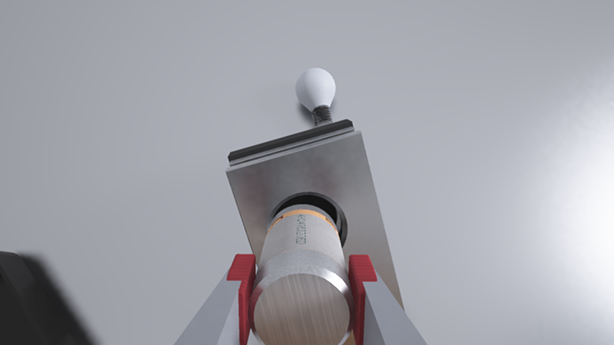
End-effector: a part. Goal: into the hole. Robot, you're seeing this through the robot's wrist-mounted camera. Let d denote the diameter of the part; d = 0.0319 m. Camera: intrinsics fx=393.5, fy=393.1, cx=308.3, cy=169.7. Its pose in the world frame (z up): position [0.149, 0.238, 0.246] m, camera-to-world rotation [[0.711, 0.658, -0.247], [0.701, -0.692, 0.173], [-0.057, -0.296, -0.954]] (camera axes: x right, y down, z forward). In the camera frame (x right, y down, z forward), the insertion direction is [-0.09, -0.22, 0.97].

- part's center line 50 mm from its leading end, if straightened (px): (314,295)
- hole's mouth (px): (307,231)
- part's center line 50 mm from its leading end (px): (302,292)
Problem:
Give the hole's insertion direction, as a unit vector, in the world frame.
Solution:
[-0.45, 0.25, -0.86]
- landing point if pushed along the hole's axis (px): (301,234)
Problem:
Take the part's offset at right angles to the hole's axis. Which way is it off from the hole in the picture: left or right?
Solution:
Left
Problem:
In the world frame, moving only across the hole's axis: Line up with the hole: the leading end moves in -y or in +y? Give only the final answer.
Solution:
+y
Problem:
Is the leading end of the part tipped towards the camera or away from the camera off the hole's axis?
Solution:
away
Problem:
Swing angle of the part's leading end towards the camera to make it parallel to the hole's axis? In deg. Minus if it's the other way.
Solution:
+2.0
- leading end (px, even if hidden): (302,236)
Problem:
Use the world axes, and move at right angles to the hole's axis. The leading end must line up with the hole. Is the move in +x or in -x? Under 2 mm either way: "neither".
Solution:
neither
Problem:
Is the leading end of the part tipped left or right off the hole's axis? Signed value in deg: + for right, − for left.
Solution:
+4.2
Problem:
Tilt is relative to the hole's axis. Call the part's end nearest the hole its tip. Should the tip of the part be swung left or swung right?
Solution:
It should be swung left.
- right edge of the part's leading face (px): (332,230)
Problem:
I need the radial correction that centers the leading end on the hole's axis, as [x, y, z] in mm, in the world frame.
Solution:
[0.9, 2.6, 0.3]
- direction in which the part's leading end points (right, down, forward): [-0.01, -0.20, 0.98]
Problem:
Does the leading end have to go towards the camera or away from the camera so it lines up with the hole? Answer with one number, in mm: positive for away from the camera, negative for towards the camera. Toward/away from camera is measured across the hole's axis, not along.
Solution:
-1
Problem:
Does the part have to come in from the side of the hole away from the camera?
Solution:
Yes
